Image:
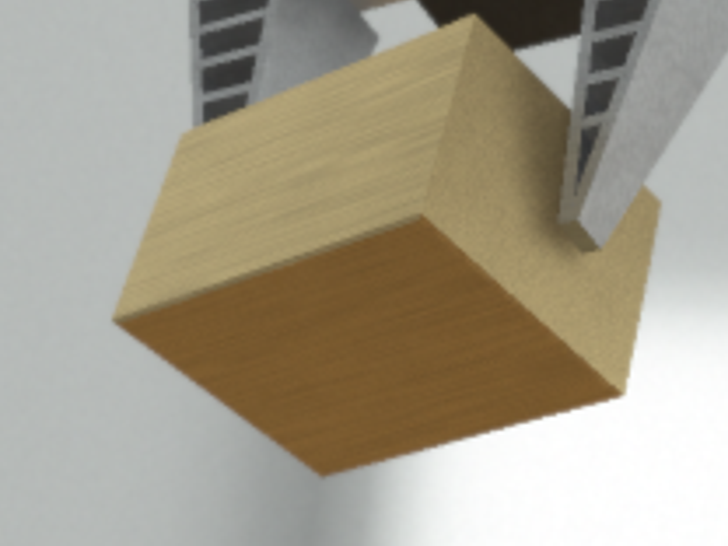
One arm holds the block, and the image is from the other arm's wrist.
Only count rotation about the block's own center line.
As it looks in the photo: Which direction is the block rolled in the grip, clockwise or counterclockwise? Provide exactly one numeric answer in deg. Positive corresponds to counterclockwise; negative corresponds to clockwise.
8
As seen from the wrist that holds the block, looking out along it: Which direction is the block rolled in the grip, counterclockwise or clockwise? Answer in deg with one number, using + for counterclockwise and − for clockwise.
-8
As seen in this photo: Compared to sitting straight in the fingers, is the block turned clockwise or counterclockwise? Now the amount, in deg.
8° counterclockwise
